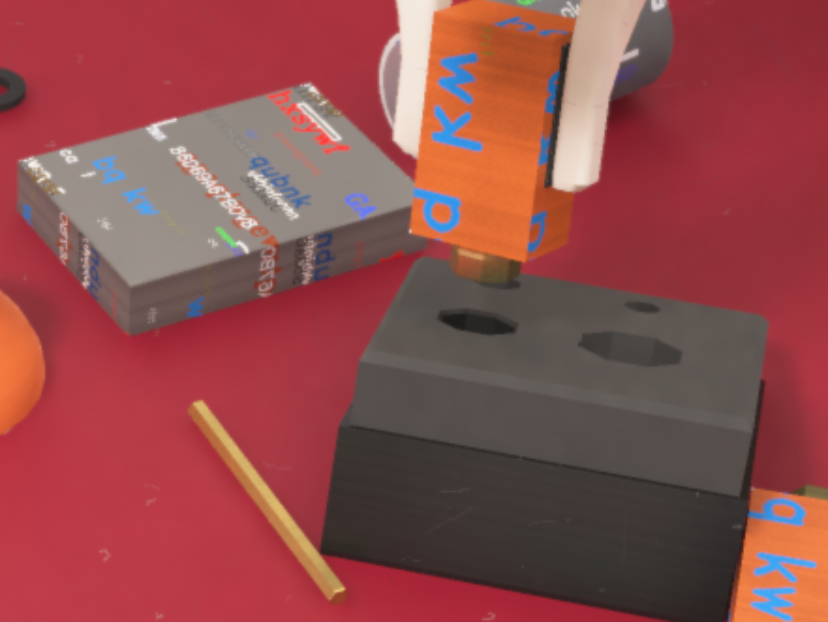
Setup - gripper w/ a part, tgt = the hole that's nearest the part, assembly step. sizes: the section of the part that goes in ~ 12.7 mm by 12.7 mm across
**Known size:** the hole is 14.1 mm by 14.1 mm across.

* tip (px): [484, 272]
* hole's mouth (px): [477, 321]
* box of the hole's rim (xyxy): [441, 309, 514, 333]
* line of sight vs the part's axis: 72.8°
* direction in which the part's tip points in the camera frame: [-0.06, 0.91, 0.41]
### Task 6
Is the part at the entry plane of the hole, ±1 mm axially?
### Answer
no
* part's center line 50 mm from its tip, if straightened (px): [527, 17]
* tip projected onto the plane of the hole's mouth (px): [474, 329]
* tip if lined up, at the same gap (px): [487, 265]
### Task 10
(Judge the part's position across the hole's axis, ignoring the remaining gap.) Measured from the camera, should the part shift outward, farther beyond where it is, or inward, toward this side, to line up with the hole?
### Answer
Outward
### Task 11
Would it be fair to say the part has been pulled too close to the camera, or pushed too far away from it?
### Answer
pulled
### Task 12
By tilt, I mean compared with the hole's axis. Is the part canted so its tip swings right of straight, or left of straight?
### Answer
Right
